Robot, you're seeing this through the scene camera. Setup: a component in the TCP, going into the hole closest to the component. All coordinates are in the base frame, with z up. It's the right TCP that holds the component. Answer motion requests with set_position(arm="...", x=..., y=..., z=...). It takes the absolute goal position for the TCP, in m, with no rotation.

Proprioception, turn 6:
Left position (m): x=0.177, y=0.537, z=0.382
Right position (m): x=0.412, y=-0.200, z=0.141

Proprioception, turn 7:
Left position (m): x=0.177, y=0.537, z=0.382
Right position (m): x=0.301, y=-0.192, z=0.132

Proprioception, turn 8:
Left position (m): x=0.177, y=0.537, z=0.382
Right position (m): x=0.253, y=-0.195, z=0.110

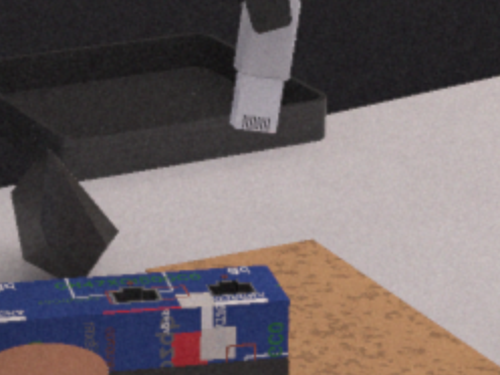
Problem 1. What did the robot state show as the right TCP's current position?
x=0.253, y=-0.195, z=0.110
